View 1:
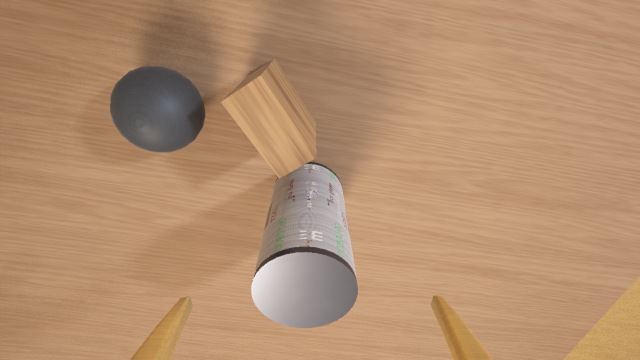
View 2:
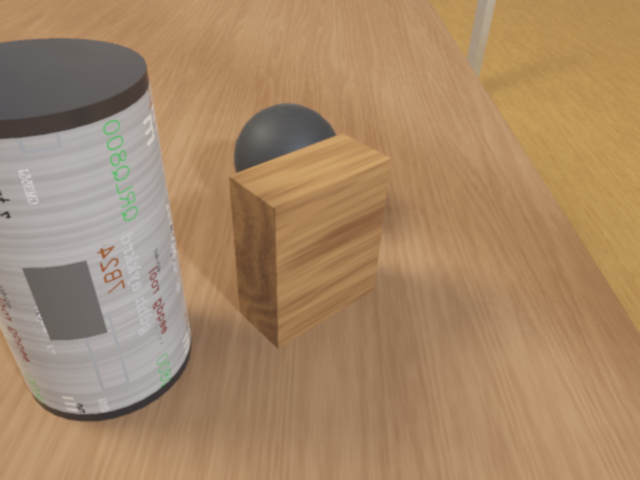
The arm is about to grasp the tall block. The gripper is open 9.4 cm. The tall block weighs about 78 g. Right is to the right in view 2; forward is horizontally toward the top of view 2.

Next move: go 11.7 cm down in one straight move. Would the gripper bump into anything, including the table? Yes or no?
No
